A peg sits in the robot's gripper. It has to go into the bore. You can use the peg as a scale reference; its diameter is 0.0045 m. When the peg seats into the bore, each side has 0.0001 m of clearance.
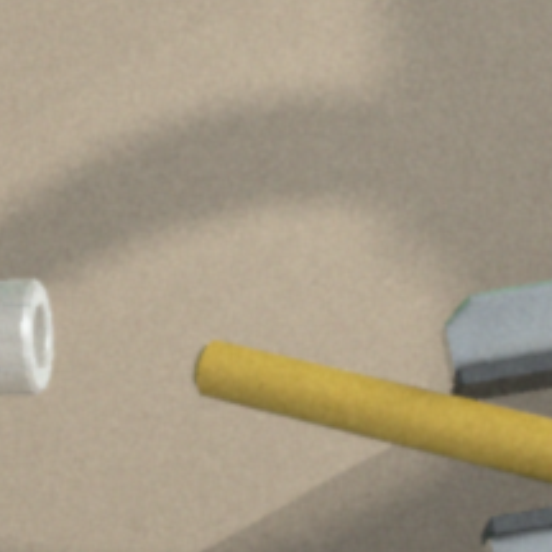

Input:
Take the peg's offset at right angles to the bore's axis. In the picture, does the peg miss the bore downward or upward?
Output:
It misses downward in the picture.

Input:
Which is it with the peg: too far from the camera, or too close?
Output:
Too far from the camera, 8.7 mm.

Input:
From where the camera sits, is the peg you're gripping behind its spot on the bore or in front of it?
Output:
Behind

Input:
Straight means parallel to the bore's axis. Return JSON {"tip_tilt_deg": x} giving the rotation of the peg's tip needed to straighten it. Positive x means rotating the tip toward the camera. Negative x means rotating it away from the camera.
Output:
{"tip_tilt_deg": 13}

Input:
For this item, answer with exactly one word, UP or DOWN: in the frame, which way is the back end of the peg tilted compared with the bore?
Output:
DOWN

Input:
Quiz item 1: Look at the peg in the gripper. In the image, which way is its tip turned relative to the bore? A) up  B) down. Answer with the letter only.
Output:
A

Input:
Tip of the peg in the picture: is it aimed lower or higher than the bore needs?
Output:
higher
